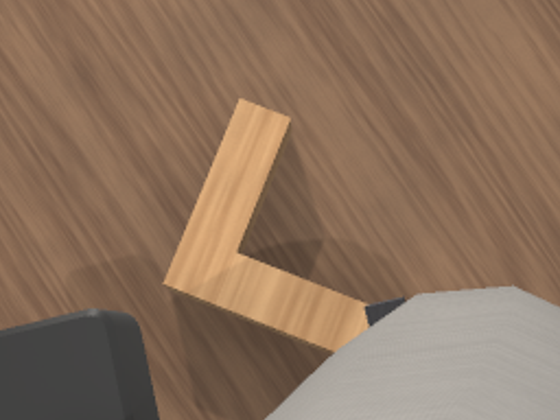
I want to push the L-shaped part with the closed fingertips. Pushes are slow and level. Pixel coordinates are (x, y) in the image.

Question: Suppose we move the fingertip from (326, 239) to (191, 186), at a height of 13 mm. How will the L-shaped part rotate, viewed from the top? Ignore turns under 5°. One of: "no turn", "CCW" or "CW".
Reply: CCW
